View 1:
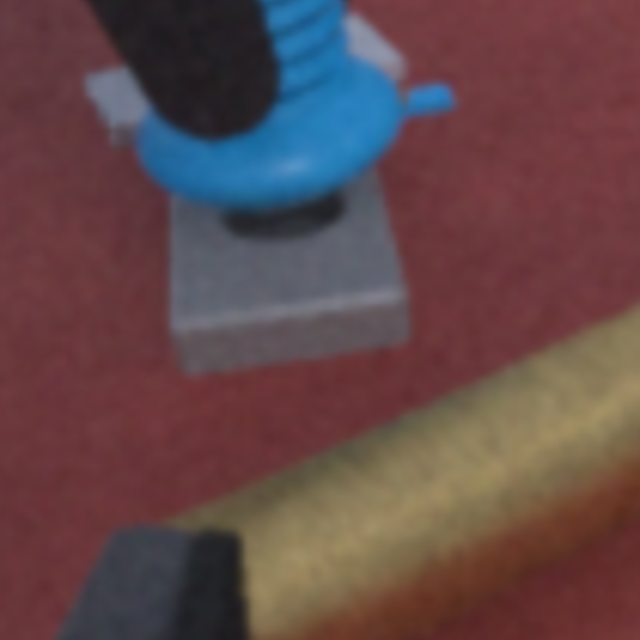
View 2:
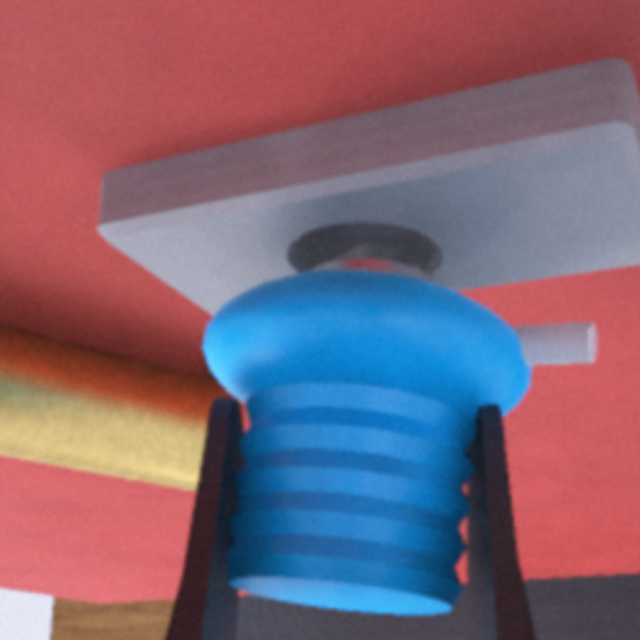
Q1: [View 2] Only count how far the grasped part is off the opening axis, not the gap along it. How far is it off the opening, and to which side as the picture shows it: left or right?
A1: 1.9 mm to the right

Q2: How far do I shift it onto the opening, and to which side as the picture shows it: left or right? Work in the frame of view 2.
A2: 1.9 mm to the left

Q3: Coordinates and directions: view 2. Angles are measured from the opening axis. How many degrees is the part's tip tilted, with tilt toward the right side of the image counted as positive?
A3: 5°
